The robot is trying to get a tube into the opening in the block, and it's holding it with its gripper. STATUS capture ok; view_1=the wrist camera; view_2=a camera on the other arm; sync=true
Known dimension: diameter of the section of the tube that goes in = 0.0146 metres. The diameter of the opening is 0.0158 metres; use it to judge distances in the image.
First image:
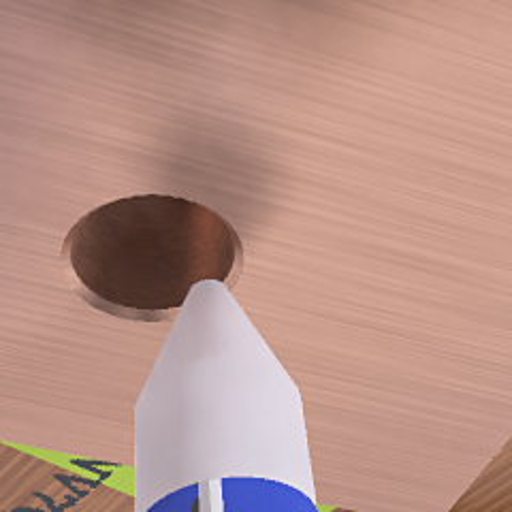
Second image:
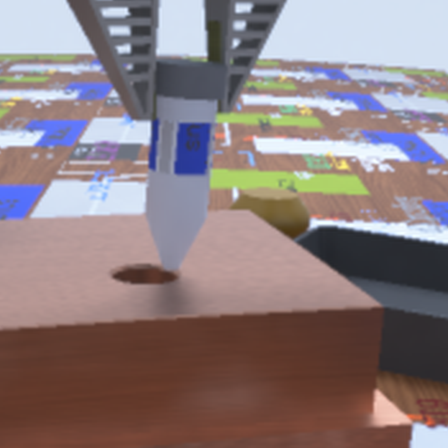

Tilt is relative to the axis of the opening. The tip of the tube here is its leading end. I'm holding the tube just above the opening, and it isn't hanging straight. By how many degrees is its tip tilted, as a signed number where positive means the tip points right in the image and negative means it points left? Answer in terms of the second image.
-3°

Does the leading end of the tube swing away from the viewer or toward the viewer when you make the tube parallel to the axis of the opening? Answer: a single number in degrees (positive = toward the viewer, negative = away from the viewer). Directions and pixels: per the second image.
-1

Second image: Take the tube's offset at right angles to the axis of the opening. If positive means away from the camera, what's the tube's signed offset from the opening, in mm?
+1 mm
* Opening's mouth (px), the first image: (152, 260)
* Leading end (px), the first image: (208, 292)
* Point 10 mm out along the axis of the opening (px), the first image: (149, 345)
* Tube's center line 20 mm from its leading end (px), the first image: (224, 482)
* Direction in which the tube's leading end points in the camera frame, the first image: [-0.10, -0.59, 0.80]
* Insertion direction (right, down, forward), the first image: [-0.05, -0.57, 0.82]
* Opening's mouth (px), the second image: (145, 273)
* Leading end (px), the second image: (170, 268)
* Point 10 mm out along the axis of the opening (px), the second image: (146, 233)
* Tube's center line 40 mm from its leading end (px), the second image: (185, 101)
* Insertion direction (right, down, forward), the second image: [-0.03, 0.90, 0.43]
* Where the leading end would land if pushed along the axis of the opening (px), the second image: (170, 273)
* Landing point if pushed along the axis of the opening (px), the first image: (207, 281)

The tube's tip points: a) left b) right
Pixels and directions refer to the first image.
a
